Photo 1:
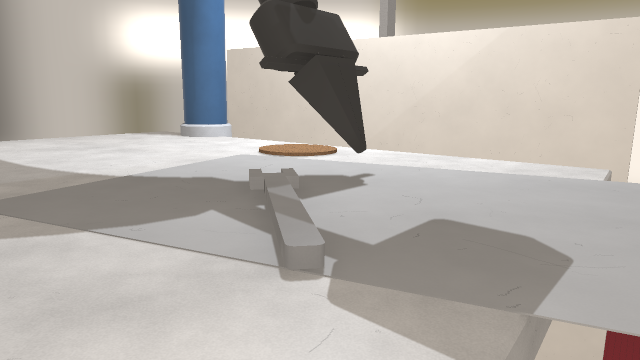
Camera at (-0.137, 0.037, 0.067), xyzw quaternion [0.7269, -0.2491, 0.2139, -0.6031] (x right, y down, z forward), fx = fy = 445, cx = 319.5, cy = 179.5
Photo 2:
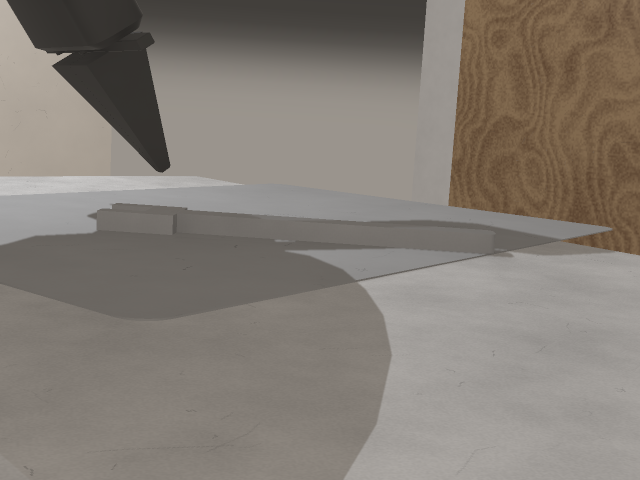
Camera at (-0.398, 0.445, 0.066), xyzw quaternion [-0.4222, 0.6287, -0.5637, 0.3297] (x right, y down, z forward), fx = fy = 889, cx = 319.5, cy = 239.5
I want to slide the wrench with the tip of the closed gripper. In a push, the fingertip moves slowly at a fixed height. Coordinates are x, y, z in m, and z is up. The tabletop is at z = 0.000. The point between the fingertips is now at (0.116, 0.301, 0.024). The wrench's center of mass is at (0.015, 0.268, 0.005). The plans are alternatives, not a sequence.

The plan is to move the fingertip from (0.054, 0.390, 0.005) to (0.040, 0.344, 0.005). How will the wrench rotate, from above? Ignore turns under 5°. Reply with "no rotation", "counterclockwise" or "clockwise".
no rotation

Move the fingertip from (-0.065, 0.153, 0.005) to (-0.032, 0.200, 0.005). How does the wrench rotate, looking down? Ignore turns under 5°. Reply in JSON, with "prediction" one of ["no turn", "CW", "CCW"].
{"prediction": "no turn"}

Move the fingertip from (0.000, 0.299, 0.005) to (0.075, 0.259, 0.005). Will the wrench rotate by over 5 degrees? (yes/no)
yes

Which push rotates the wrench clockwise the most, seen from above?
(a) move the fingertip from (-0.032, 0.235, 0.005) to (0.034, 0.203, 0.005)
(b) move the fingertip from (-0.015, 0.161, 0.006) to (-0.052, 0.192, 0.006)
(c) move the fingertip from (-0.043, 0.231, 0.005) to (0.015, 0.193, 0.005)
(b)

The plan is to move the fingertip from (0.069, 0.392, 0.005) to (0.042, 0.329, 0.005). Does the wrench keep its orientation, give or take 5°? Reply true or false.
true

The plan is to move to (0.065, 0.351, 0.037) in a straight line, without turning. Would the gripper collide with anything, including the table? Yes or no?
No

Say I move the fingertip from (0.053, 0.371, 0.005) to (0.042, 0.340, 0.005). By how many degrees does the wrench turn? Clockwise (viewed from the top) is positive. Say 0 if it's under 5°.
0

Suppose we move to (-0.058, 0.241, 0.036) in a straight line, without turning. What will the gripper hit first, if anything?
Nothing

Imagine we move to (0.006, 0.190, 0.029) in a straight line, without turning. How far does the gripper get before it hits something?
All the way

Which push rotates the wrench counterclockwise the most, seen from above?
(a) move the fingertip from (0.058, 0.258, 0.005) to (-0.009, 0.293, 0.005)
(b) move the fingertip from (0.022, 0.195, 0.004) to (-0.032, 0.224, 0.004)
(a)
